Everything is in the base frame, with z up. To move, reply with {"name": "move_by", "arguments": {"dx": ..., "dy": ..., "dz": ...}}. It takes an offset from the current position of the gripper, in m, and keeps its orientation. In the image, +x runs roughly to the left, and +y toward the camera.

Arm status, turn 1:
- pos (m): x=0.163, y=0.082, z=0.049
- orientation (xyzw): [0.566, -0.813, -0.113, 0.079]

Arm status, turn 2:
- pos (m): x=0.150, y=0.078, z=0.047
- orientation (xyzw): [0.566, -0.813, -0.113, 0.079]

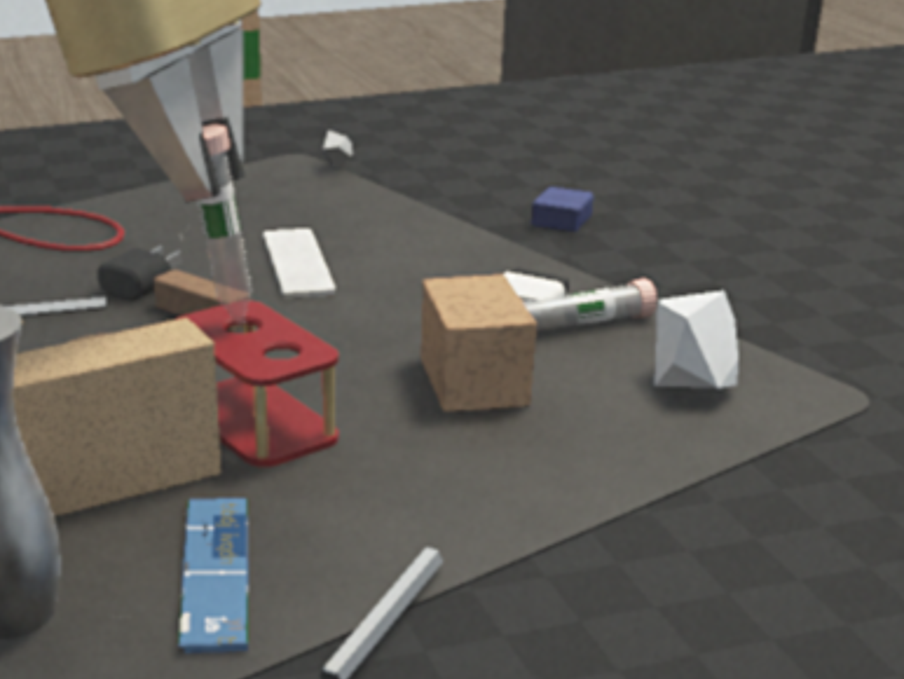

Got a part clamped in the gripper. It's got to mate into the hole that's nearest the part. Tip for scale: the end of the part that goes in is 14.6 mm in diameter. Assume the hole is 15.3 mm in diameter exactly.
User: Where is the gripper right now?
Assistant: x=0.150, y=0.078, z=0.047
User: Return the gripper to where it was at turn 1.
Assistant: {"name": "move_by", "arguments": {"dx": 0.013, "dy": 0.004, "dz": 0.002}}
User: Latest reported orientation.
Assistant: [0.566, -0.813, -0.113, 0.079]
